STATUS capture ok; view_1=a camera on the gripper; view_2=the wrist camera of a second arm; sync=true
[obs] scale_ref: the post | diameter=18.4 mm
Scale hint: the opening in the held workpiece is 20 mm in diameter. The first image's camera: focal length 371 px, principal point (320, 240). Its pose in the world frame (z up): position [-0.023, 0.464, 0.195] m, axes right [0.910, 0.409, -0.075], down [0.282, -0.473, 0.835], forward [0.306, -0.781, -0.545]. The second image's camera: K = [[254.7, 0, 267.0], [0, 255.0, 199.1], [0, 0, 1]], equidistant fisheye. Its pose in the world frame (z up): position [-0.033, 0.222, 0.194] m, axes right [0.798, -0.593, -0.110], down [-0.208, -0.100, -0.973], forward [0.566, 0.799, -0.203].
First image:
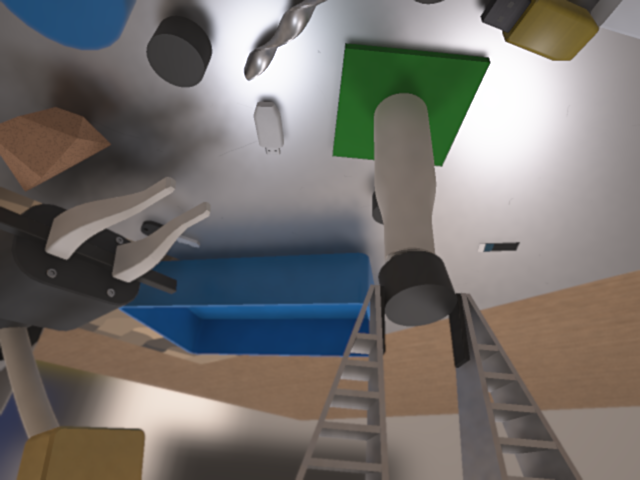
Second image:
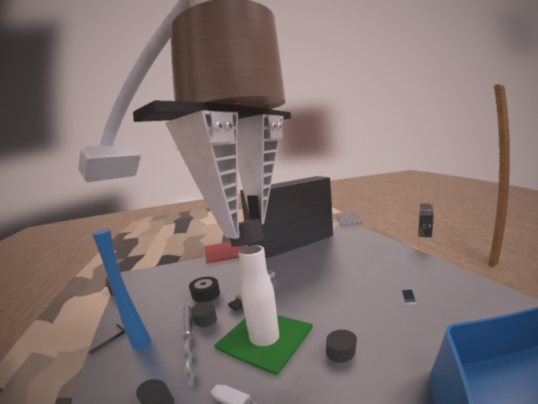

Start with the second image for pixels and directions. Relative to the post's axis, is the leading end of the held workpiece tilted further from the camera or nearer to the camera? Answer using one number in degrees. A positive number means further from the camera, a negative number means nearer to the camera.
-12.7
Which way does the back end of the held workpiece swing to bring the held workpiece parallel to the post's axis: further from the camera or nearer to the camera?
nearer
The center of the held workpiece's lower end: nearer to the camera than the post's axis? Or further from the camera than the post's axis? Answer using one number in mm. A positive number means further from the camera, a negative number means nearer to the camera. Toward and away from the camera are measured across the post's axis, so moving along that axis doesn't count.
0.9
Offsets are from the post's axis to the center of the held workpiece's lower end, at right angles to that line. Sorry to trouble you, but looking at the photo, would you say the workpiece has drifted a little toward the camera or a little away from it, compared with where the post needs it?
away
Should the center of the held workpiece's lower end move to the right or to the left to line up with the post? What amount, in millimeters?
right, 1.7 mm
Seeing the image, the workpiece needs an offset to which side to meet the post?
The right
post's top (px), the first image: (409, 261)
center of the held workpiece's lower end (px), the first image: (411, 273)
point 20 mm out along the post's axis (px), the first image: (413, 313)
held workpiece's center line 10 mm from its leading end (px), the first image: (417, 295)
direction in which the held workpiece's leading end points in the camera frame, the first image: [-0.05, -0.70, 0.71]
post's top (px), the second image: (251, 249)
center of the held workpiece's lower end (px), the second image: (247, 242)
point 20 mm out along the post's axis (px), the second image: (247, 223)
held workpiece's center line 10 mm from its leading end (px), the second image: (244, 228)
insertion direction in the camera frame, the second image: [0.11, 0.97, 0.20]
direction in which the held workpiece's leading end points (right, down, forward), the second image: [0.23, 0.97, -0.01]
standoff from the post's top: 5.7 mm
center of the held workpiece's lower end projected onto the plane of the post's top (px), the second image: (248, 249)
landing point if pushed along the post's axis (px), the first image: (410, 259)
